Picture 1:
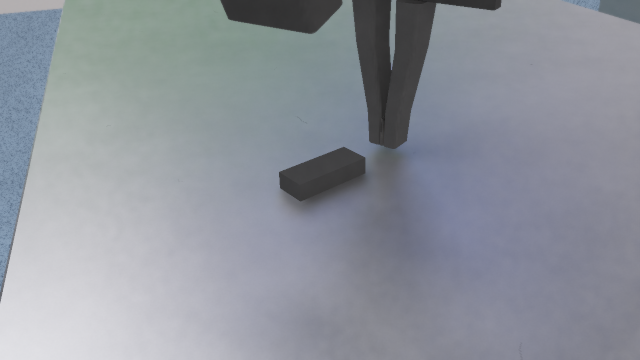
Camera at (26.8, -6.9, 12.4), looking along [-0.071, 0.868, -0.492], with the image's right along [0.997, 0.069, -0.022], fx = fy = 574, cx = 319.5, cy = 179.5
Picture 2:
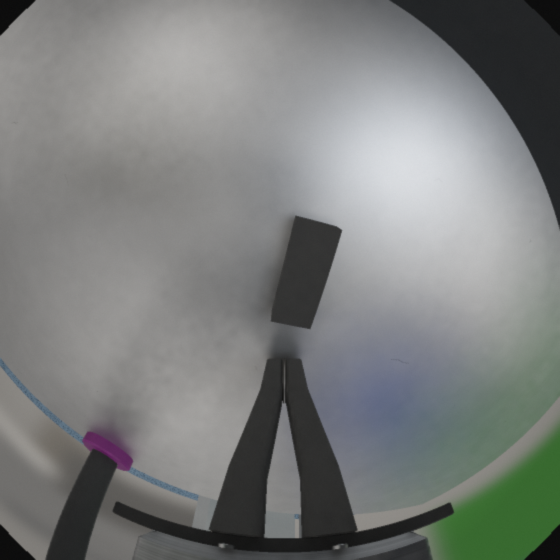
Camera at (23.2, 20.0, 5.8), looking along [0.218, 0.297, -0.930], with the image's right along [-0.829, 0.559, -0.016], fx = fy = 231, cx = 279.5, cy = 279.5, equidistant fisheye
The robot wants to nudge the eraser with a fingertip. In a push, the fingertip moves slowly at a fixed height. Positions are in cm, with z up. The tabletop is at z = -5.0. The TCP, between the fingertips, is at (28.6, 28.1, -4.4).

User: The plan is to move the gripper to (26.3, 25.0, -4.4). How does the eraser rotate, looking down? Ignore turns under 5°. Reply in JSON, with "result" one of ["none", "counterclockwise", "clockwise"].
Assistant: {"result": "none"}
